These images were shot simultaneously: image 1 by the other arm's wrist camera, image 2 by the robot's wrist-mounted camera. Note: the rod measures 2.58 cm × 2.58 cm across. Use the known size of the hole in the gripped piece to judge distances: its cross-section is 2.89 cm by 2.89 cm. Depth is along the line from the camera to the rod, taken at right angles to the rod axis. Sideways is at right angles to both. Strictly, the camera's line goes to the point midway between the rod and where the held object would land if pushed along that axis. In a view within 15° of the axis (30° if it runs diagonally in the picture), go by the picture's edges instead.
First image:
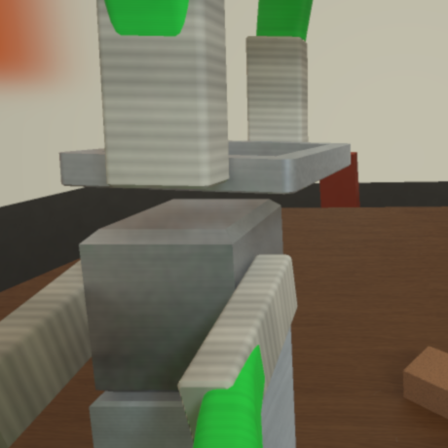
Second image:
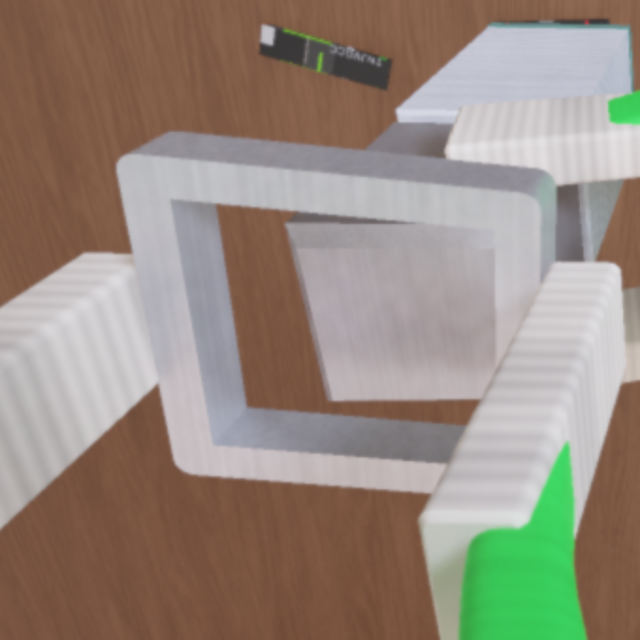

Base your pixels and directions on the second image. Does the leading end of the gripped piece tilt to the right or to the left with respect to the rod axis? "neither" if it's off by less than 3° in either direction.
neither
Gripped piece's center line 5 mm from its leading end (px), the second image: [346, 343]
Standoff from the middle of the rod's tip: 8.1 mm

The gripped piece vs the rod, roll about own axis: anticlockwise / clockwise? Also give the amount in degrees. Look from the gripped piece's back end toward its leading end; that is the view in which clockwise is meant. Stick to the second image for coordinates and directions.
Clockwise, 5°

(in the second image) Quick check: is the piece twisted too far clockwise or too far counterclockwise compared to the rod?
clockwise
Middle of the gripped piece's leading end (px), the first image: [236, 173]
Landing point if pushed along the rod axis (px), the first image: [238, 213]
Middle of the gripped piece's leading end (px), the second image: [373, 310]

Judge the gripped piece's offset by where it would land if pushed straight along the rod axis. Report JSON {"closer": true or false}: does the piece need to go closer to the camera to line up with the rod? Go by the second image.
{"closer": false}

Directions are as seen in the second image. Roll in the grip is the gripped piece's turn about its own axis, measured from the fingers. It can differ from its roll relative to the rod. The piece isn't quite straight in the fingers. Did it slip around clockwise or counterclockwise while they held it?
It slipped around clockwise, 5 degrees.

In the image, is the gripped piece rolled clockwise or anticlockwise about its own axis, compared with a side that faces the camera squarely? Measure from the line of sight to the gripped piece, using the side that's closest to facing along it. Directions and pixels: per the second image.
Anticlockwise
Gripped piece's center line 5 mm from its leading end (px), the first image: [235, 147]
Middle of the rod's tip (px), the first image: [195, 212]
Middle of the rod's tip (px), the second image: [411, 327]
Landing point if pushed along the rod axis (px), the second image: [408, 263]
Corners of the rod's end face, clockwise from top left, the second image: [296, 248], [495, 248], [514, 398], [332, 400]
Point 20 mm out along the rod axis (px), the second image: [316, 473]

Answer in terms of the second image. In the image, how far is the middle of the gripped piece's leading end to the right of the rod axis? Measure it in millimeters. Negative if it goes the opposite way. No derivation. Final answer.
-4.4

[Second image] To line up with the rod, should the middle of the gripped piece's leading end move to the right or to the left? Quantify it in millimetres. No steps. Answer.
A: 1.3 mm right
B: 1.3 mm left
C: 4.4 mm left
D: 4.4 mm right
D
